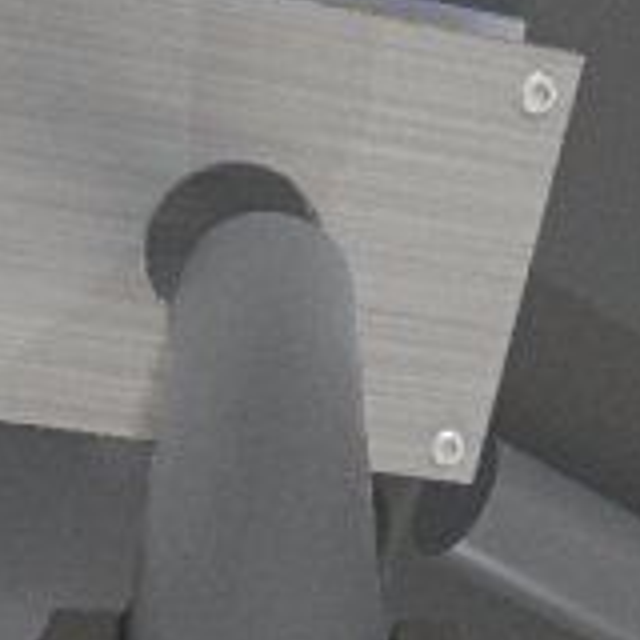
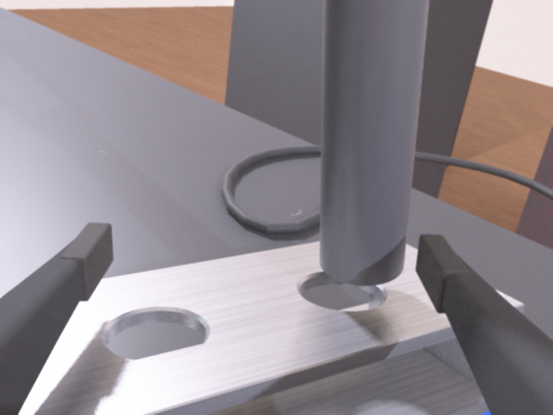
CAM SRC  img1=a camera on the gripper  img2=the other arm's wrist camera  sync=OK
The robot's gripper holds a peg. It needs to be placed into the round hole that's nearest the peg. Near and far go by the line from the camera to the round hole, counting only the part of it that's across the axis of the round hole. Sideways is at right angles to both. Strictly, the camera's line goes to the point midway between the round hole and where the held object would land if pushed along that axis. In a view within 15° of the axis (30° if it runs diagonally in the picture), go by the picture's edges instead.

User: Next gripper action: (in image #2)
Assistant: Tilt the peg's tail end 2° right and 10° to the far side, pivoting on its tip. Shift the peg 5 mm left. Then push it straight in.

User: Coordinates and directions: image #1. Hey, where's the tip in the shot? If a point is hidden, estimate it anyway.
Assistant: (267, 296)

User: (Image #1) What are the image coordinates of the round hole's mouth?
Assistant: (232, 255)

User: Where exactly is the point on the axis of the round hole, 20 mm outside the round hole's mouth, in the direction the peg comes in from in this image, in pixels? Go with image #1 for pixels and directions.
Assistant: (253, 299)

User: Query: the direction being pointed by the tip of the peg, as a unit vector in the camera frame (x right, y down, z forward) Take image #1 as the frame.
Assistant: [0.01, -0.50, 0.86]

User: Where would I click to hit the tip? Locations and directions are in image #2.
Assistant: (361, 261)

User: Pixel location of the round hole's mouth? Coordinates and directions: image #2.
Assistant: (341, 289)

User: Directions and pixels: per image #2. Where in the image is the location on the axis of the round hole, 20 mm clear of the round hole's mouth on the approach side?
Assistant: (348, 221)

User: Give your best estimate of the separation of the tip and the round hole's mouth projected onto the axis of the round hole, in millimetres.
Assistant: 9

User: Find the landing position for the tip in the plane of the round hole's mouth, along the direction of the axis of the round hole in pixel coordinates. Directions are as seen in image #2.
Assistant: (358, 290)

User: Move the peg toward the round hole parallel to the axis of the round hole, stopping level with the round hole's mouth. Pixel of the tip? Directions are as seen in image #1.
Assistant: (257, 277)

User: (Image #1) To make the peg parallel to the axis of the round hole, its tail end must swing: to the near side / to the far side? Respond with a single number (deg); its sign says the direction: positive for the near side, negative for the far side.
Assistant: 0

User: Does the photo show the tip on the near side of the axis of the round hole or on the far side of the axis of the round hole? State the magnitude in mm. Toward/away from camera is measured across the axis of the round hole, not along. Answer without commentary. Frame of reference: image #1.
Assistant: 4 mm to the far side
